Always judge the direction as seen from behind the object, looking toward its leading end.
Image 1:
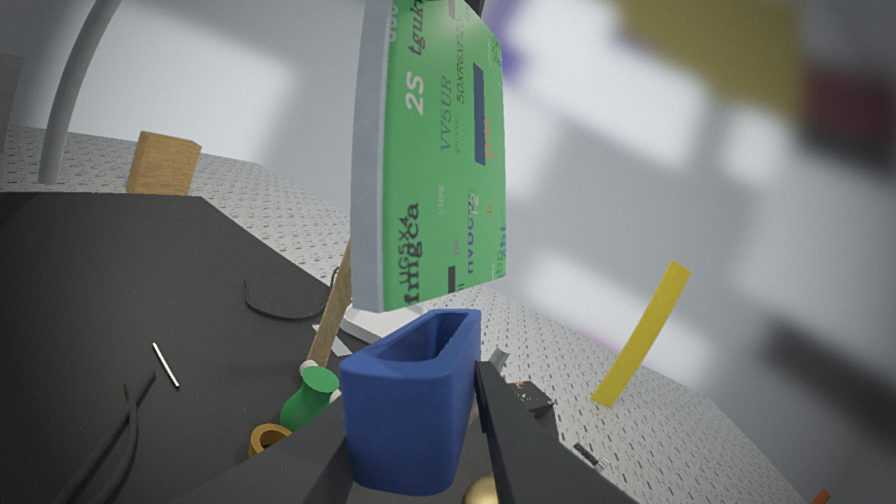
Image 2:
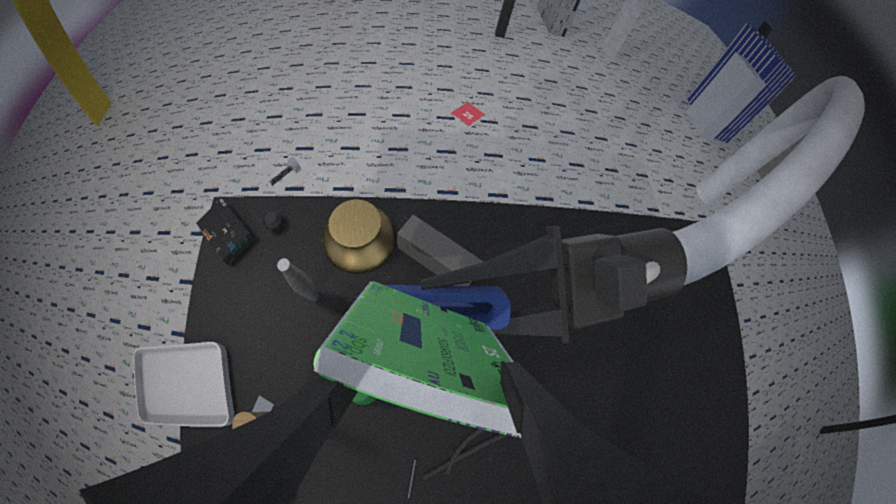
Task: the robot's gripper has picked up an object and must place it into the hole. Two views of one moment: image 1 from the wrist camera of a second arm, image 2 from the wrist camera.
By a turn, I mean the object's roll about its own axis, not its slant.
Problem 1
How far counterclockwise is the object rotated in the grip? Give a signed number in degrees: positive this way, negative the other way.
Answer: -22

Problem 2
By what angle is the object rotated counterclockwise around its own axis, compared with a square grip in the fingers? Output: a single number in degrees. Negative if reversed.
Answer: -22

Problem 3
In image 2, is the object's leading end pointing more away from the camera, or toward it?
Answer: away
